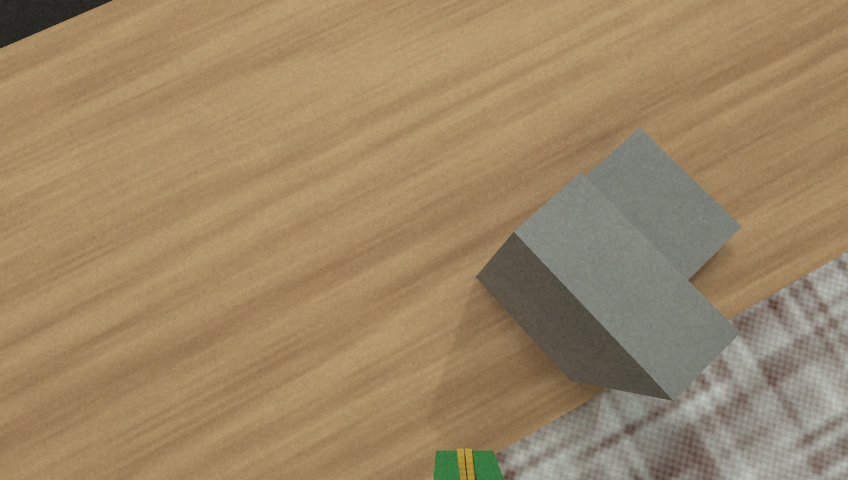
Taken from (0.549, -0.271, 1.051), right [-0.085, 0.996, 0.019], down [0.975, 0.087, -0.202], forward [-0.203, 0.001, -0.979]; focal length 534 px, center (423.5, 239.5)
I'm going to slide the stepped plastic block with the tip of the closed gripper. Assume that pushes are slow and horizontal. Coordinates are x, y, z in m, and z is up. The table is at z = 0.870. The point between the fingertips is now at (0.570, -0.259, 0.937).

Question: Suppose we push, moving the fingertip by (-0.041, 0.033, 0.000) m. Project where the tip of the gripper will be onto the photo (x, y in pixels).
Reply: (628, 275)

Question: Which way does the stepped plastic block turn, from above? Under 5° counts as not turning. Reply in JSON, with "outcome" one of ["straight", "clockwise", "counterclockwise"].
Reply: {"outcome": "straight"}
